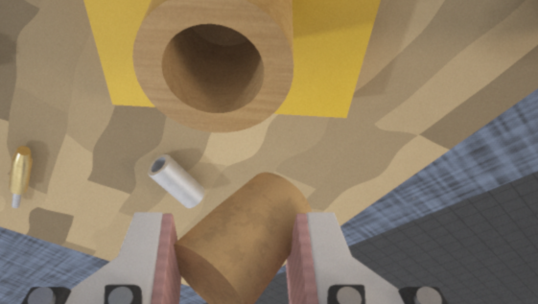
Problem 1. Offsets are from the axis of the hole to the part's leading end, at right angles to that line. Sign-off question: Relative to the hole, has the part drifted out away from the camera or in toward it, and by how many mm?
Out away from the camera, 33 mm
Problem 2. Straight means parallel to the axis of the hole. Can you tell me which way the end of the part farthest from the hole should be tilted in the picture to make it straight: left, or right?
Right
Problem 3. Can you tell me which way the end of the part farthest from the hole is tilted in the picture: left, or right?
Left
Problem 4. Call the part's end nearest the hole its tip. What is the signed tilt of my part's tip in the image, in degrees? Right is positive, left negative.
35°
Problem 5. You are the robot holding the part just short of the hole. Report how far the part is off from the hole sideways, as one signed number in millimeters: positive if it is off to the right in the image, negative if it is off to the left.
+19 mm
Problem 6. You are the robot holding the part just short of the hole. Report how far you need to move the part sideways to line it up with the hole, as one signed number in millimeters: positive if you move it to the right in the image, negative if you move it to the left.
-19 mm
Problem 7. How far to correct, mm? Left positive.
19 mm
